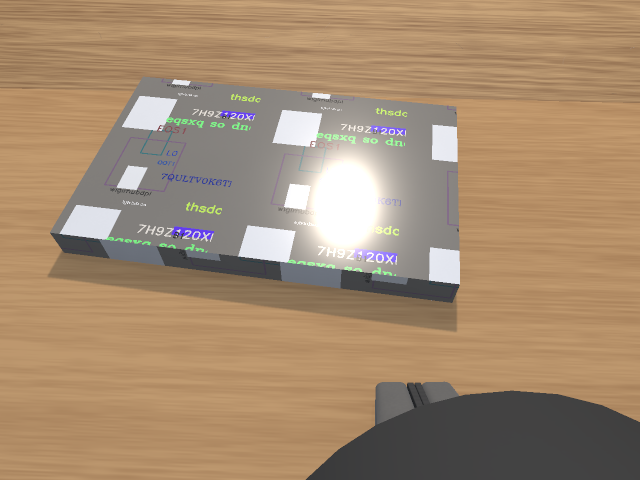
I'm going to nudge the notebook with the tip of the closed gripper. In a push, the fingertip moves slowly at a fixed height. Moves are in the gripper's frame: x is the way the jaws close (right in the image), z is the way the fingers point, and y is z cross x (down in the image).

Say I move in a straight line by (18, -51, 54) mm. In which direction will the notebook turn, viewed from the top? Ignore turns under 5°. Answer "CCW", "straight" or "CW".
CCW

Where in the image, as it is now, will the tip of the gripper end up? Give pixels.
(438, 208)

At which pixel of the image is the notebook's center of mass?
(275, 173)
